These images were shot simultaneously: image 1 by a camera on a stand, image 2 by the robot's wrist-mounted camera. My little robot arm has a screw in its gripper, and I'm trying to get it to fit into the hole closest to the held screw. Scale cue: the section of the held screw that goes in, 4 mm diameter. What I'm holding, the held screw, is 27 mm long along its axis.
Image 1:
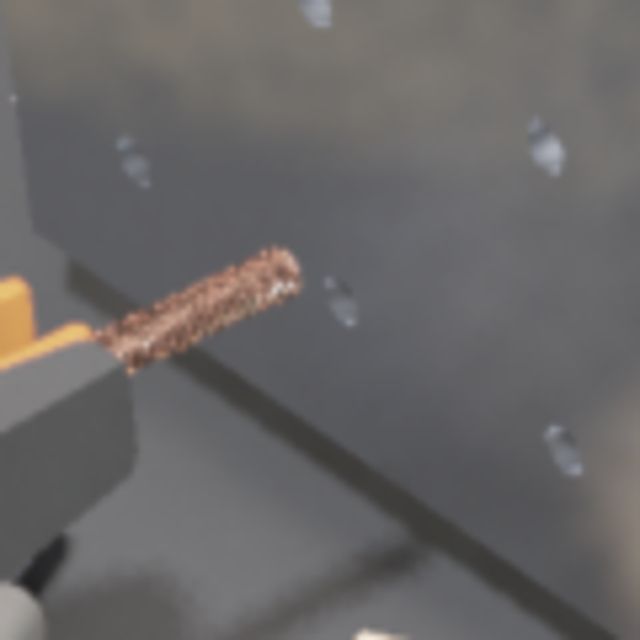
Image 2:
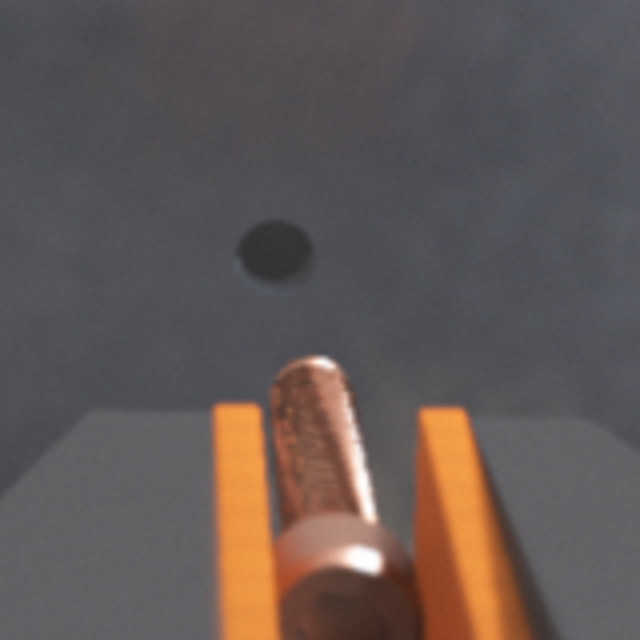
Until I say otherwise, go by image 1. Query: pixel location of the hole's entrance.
[544, 147]
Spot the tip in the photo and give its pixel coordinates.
[285, 270]
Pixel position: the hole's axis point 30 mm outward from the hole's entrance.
[233, 296]
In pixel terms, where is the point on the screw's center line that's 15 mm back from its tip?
[121, 348]
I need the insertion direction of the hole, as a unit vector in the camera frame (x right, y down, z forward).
[0.70, -0.40, 0.59]
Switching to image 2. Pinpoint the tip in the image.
[311, 397]
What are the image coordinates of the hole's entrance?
[275, 258]
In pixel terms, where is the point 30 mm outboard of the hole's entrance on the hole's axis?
[297, 445]
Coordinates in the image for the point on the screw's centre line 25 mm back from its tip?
[341, 616]
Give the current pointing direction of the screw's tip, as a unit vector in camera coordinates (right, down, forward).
[0.00, -0.15, 0.99]
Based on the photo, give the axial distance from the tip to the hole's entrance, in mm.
25.6 mm
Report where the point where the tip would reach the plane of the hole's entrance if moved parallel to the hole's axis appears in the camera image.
[290, 246]
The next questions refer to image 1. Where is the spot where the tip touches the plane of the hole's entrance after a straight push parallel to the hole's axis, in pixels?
[550, 143]
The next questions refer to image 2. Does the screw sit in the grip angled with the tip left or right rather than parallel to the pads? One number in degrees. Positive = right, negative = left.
0.0
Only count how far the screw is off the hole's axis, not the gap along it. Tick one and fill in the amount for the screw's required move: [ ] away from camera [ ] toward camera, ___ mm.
Away from camera, 0.6 mm
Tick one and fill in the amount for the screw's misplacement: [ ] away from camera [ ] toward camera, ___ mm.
Toward camera, 0.6 mm
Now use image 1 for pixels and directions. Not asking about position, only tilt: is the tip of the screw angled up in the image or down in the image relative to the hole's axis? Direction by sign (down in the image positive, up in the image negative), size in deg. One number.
0.0
